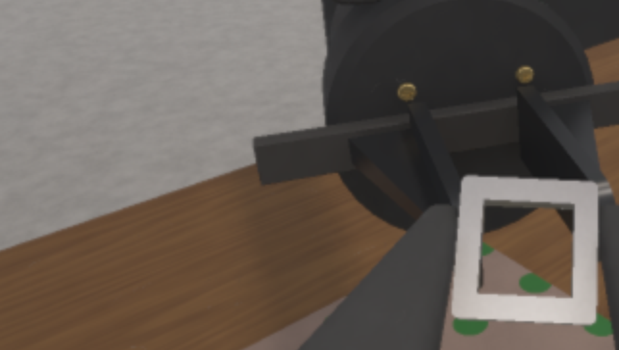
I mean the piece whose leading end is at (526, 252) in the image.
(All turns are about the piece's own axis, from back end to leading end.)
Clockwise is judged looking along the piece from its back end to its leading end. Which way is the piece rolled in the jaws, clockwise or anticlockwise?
clockwise
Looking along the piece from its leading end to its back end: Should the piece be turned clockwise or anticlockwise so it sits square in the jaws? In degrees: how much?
clockwise, 3 degrees
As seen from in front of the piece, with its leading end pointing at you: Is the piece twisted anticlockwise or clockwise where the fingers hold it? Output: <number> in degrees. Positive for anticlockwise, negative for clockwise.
3
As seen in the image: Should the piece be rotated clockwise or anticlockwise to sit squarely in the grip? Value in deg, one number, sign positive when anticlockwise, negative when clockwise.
3
